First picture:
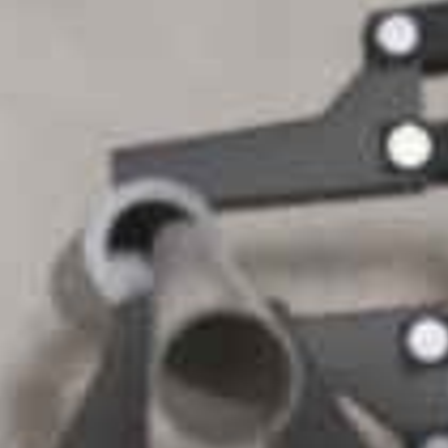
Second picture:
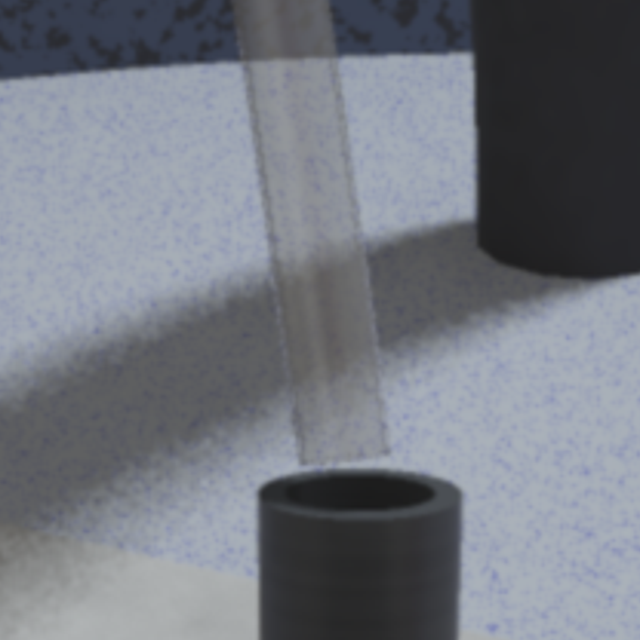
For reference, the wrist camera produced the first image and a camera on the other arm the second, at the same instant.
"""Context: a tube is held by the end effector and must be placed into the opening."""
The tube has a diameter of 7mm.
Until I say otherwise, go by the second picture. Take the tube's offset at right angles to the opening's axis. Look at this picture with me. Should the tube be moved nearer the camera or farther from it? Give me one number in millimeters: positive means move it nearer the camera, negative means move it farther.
-3 mm
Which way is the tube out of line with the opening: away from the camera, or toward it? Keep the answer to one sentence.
It is out of line toward the camera.
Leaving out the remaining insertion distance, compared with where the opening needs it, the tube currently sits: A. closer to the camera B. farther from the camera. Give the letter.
A
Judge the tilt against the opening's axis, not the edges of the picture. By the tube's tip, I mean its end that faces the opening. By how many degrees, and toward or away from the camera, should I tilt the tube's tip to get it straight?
9 degrees, away from the camera.
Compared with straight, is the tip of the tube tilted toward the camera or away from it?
The tip is tilted 9° toward the camera.
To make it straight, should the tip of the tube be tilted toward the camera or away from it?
The tip should be tilted 9° away from the camera.
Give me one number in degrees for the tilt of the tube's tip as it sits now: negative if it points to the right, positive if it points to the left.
-8°
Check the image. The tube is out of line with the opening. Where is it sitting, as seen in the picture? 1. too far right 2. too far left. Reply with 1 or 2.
2
